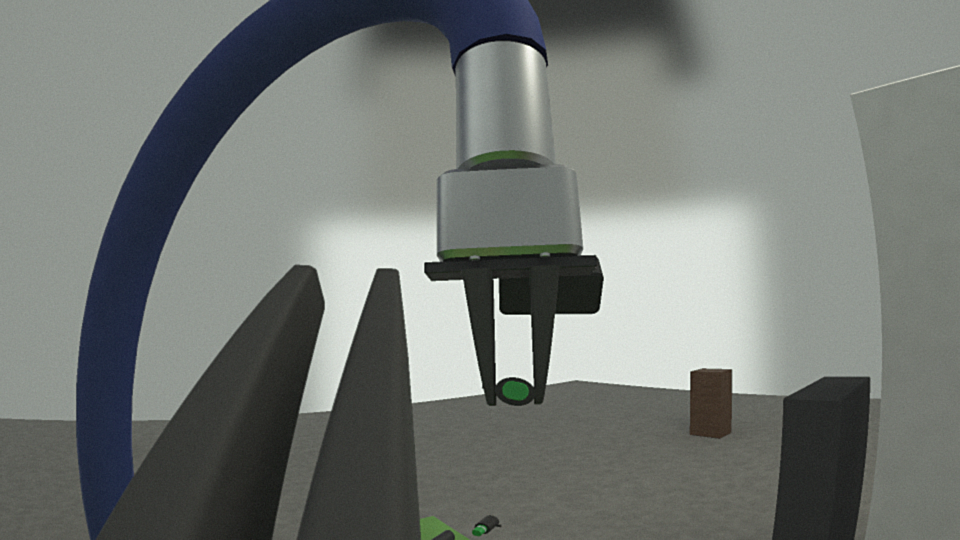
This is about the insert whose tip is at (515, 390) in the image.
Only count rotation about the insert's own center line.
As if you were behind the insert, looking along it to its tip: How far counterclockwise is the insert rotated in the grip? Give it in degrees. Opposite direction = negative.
13
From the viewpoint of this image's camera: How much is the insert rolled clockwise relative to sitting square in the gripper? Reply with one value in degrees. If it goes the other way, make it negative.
13
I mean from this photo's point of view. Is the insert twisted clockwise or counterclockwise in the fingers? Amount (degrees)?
Clockwise, 13°
